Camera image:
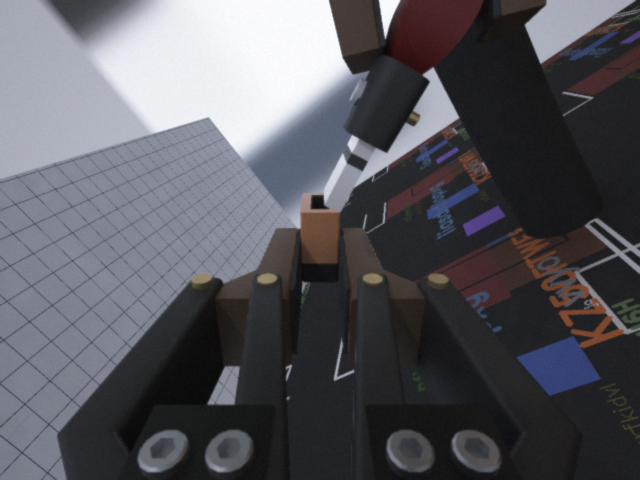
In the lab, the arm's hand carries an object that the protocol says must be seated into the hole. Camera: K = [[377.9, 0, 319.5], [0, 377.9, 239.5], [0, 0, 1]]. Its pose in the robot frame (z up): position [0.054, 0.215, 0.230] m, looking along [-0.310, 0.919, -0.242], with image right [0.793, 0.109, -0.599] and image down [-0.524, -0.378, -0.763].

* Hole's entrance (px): (320, 201)
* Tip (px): (331, 200)
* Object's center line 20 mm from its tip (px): (373, 121)
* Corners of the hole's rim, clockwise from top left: (313, 195), (326, 195), (327, 208), (312, 208)
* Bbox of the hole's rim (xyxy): [312, 195, 327, 208]
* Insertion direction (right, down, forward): [0.00, 0.92, 0.38]
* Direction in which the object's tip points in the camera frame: [-0.45, 0.83, 0.33]
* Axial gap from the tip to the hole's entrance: 9.8 mm
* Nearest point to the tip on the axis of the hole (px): (320, 171)
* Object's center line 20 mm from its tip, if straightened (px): (332, 111)
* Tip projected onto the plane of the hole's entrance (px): (330, 239)

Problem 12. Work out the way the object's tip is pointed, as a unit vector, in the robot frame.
[-0.89, -0.06, -0.44]

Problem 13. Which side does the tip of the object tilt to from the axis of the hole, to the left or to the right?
Left

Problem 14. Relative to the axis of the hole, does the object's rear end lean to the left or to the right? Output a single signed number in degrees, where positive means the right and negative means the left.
+27

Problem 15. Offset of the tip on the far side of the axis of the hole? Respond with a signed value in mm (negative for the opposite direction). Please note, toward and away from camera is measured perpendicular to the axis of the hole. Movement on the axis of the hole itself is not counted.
-32.3

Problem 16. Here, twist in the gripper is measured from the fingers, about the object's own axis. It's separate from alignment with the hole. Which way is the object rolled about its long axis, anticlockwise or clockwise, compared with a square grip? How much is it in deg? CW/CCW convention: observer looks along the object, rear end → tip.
12° anticlockwise

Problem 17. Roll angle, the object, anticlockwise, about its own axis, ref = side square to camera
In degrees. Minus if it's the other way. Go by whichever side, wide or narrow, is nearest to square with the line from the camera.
+8
